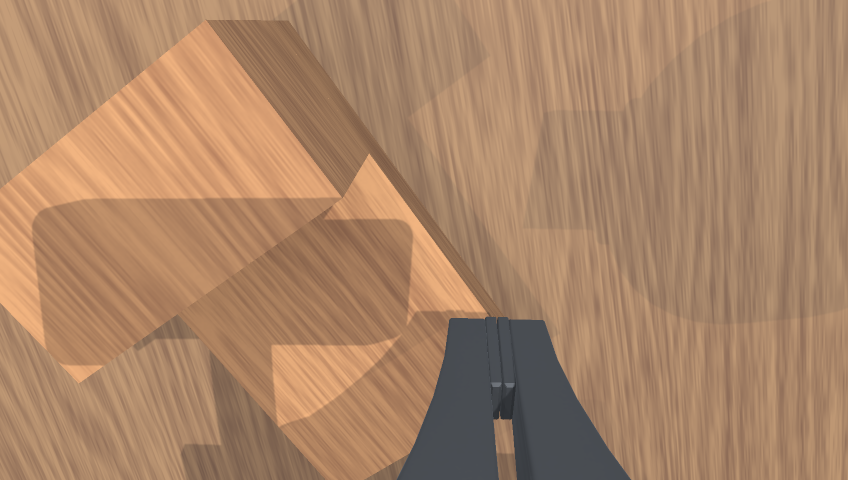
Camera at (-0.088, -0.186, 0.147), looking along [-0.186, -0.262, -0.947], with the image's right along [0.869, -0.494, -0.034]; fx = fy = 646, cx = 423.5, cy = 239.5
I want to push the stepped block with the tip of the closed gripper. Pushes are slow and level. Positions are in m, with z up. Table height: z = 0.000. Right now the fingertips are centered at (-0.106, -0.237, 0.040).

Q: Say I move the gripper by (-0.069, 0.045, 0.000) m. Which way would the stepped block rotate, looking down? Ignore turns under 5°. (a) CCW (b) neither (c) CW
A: c

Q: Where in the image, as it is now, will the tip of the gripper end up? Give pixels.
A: (52, 303)

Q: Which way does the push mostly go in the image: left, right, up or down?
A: left

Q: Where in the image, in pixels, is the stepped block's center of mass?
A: (262, 242)
